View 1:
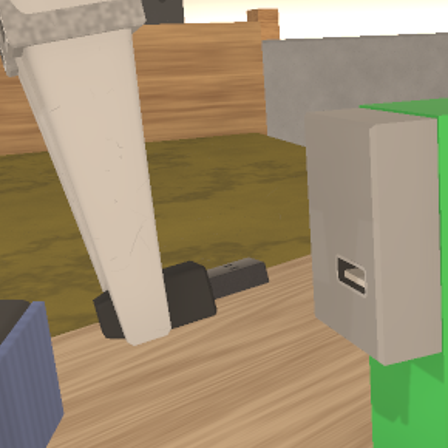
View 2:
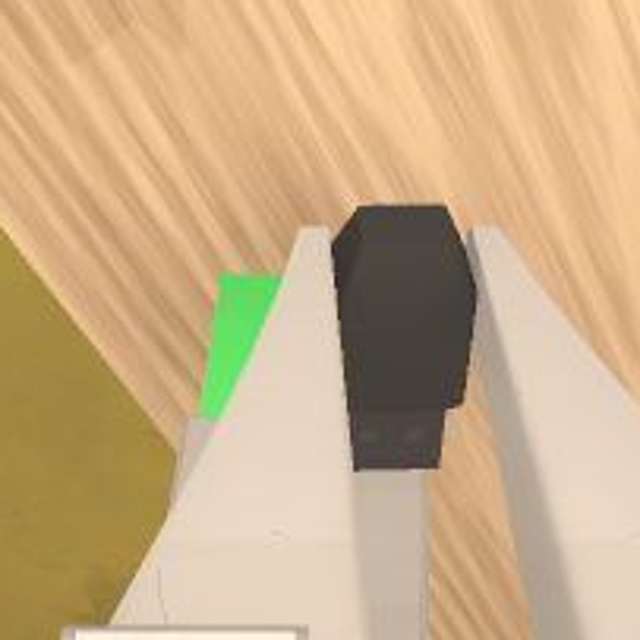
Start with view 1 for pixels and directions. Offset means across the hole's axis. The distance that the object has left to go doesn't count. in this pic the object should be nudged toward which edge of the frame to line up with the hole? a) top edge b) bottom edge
b
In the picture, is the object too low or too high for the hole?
It's too high in the picture.
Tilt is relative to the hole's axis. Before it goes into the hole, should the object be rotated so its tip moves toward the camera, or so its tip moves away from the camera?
It should be rotated so its tip moves away from the camera.
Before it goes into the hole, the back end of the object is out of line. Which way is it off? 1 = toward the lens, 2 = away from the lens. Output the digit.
2
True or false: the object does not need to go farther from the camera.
True
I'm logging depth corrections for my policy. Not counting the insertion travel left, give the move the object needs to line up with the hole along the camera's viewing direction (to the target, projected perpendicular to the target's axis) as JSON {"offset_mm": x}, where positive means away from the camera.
{"offset_mm": -14.8}
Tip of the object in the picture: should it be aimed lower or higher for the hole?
lower
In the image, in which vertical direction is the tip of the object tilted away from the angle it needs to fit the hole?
Up
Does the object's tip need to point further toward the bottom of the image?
Yes
